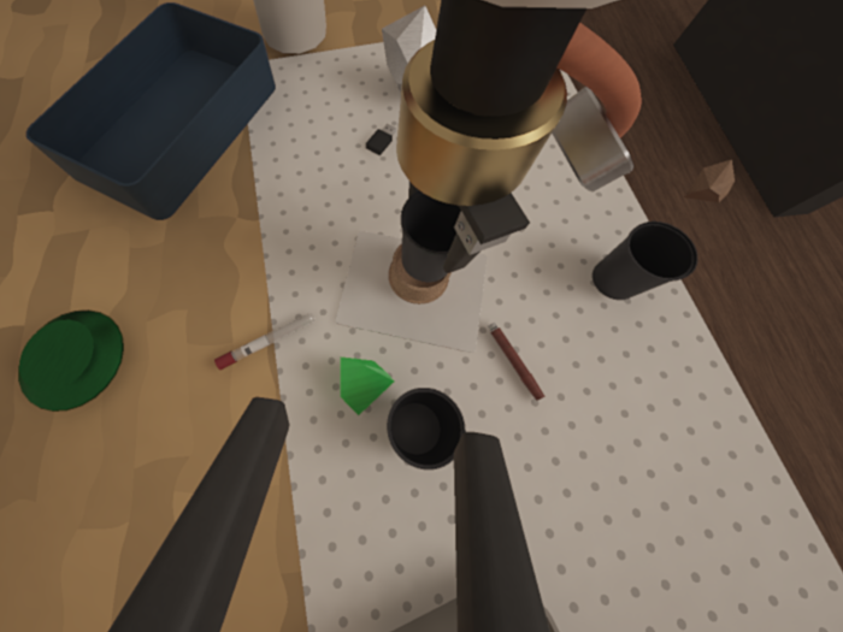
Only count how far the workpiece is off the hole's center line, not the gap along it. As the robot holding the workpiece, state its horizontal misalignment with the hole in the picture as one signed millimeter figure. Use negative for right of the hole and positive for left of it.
-2.3 mm

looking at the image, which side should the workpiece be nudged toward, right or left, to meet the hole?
left

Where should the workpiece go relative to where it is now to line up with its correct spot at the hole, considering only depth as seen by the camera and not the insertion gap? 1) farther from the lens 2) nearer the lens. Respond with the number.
1

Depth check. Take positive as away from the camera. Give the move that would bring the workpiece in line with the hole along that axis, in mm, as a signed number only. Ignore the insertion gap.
+4.5
